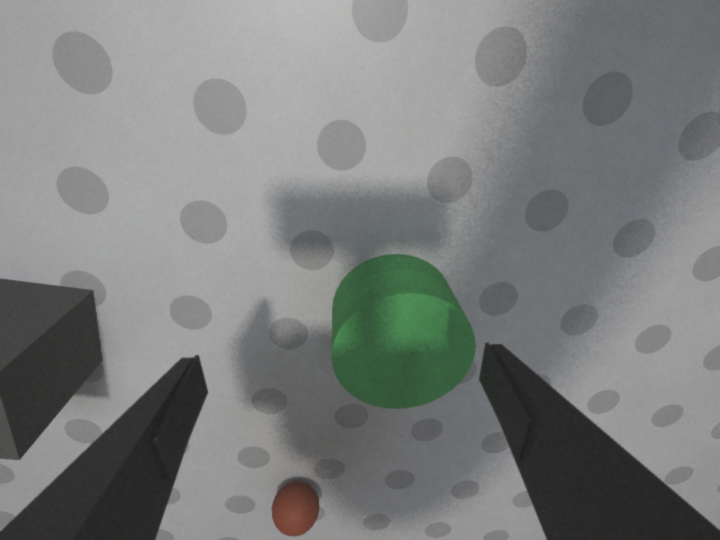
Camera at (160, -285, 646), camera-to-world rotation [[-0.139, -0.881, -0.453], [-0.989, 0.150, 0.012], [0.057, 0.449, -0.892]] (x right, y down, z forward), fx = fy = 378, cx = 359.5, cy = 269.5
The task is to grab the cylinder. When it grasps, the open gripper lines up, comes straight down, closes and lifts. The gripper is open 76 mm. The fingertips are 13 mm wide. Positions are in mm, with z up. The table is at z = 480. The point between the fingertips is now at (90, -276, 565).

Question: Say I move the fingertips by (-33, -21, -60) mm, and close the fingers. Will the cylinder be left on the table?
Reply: No

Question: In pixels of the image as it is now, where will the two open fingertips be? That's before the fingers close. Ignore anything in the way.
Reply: (315, 330) and (481, 323)

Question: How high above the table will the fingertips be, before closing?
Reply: 25 mm

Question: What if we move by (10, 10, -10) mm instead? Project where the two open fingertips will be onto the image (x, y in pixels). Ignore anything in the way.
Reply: (170, 327) and (437, 316)

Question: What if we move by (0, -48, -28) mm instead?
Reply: (372, 294) and (593, 286)
